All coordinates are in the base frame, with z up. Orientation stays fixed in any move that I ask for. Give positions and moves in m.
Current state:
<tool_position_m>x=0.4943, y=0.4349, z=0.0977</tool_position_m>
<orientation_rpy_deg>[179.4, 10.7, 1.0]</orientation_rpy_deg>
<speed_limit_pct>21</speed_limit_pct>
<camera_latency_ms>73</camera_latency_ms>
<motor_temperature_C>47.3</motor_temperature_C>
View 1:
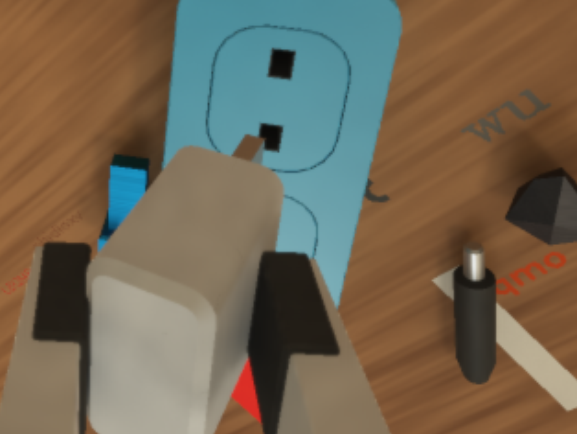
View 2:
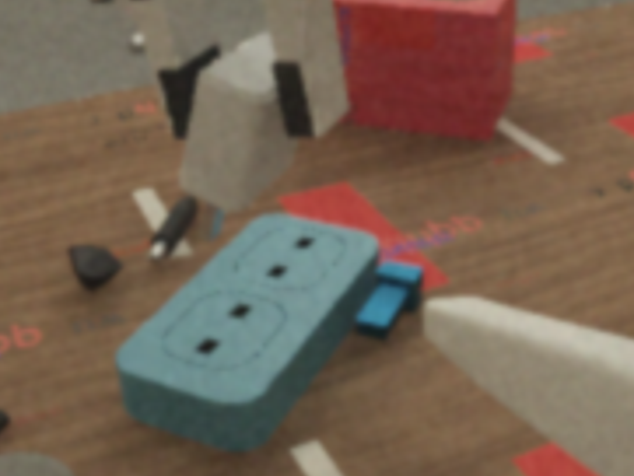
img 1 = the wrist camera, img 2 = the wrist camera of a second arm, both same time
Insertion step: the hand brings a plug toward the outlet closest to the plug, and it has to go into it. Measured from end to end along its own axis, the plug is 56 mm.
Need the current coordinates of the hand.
x=0.4943, y=0.4349, z=0.0977
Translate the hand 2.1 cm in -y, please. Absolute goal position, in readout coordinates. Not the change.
x=0.4943, y=0.4139, z=0.0977
